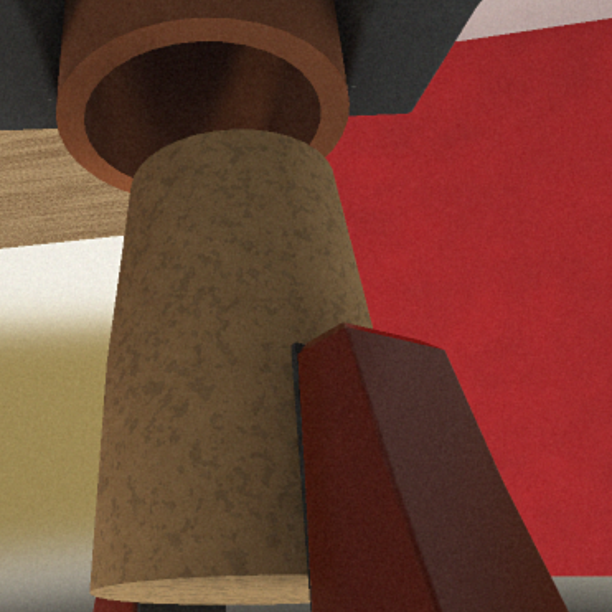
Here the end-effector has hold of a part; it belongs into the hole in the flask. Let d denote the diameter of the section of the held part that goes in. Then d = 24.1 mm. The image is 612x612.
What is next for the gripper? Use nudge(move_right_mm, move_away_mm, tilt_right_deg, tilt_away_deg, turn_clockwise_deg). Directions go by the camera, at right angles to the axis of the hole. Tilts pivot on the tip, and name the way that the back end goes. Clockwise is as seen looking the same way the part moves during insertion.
nudge(-2.8, -0.3, 0, 0, 0)
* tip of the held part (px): (231, 191)
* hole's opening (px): (201, 125)
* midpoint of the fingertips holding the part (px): (250, 401)
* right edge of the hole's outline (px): (320, 119)
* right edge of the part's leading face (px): (333, 186)
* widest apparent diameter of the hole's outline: 237 px
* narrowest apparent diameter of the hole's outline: 148 px
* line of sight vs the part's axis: 57°
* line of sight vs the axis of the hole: 52°
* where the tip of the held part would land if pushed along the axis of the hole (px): (228, 126)
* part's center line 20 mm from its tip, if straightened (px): (242, 381)
